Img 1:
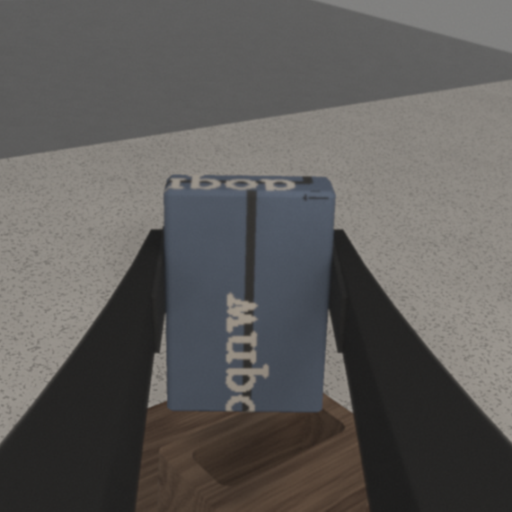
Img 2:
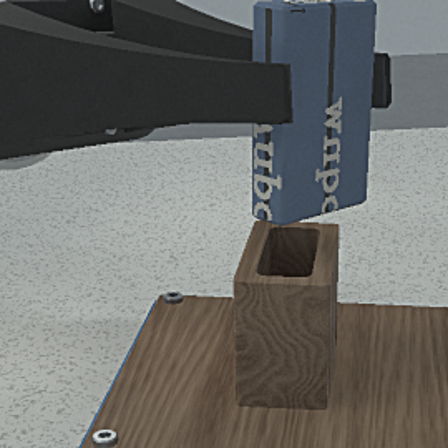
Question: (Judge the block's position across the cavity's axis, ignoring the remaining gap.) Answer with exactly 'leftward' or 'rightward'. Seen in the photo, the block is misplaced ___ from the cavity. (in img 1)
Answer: leftward

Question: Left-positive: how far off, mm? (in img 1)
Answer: 6.8 mm

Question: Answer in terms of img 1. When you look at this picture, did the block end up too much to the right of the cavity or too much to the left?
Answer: left

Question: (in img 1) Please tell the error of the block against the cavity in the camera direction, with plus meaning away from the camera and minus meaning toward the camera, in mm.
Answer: +0.7 mm

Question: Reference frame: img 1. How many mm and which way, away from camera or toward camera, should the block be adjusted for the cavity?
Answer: 0.7 mm toward the camera.

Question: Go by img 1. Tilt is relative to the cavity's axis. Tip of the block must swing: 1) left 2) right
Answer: 1

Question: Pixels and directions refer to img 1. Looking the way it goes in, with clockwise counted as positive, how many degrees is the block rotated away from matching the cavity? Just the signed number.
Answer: +37.7

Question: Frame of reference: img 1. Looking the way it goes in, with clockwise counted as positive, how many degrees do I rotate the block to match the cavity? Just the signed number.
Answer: -37.7

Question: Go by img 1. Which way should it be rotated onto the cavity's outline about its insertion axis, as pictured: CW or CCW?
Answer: CCW
